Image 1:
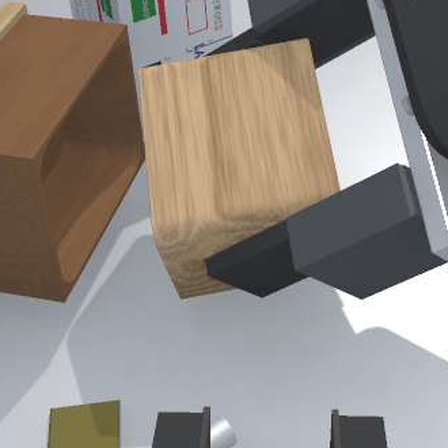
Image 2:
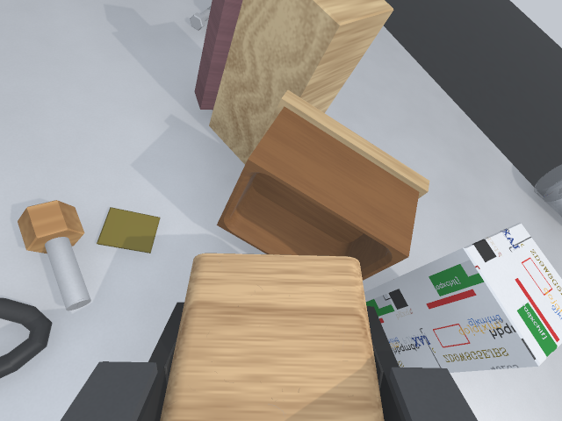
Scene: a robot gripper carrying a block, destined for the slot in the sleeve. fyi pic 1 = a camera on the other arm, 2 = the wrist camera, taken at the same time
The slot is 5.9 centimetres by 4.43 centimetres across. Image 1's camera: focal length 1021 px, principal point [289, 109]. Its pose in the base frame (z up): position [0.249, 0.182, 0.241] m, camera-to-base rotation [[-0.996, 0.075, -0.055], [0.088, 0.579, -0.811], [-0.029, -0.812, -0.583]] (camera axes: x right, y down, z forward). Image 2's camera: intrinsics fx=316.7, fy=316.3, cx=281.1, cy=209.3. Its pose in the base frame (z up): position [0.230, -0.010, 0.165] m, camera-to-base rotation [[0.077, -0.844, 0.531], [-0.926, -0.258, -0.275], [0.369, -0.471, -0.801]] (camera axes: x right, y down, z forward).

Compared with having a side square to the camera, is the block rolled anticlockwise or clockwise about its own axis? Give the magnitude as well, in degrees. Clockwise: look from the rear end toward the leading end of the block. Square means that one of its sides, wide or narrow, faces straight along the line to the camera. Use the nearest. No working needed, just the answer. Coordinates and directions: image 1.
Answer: clockwise, 31 deg
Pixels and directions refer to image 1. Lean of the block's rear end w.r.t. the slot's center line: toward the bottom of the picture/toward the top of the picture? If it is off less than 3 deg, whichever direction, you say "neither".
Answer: up
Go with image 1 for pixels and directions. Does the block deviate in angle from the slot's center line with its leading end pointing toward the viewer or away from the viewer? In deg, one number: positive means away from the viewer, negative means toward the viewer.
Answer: -11
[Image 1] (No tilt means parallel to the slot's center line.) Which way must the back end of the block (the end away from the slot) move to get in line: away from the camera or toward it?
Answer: Toward it
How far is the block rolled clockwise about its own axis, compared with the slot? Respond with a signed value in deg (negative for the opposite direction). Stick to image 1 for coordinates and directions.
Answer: -22
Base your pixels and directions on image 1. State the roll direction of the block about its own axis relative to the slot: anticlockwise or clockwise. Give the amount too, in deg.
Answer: anticlockwise, 22 deg
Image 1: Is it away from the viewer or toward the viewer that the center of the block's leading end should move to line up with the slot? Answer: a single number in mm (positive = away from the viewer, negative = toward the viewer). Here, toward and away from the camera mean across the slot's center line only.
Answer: -4.0
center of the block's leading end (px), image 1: [160, 184]
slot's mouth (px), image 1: [97, 158]
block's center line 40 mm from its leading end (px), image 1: [295, 159]
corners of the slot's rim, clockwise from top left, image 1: [124, 40], [141, 156], [68, 284], [41, 161]
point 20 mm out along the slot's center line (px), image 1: [162, 167]
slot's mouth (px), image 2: [299, 239]
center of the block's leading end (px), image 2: [276, 282]
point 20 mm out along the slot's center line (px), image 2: [281, 280]
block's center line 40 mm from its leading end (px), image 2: [273, 400]
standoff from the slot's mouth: 18.8 mm
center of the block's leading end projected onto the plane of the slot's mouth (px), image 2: [292, 244]
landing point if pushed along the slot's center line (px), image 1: [99, 176]
